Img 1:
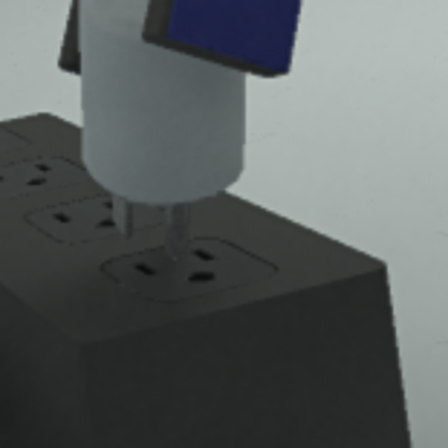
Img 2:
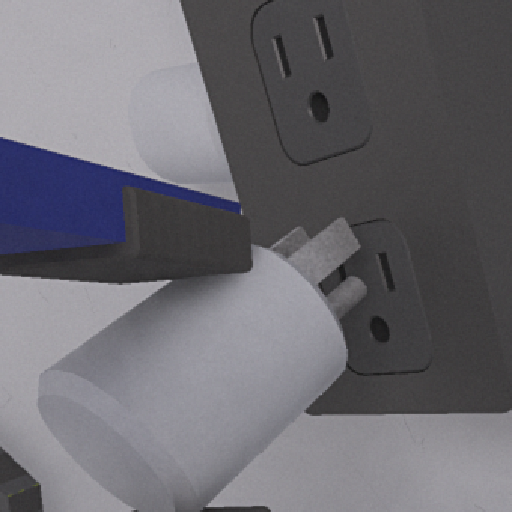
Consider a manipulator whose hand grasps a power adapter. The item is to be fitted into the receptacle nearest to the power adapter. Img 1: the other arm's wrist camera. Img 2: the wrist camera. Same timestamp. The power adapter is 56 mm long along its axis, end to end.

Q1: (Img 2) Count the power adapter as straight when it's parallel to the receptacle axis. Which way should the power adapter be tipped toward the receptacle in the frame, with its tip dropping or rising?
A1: dropping
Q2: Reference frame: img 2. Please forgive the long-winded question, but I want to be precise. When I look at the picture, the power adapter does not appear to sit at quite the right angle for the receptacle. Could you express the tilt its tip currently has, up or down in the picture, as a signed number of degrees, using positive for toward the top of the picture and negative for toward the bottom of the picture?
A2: +20°
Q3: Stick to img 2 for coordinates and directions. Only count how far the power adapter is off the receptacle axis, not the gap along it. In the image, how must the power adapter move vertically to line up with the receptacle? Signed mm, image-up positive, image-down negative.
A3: -9 mm
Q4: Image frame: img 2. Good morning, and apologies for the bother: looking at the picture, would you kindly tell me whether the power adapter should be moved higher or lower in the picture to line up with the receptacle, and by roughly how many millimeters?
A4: Lower, by 9 mm
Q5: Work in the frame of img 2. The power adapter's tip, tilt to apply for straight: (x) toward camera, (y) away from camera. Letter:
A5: y
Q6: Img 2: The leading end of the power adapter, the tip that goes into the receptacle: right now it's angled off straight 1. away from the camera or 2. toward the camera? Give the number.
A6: 2
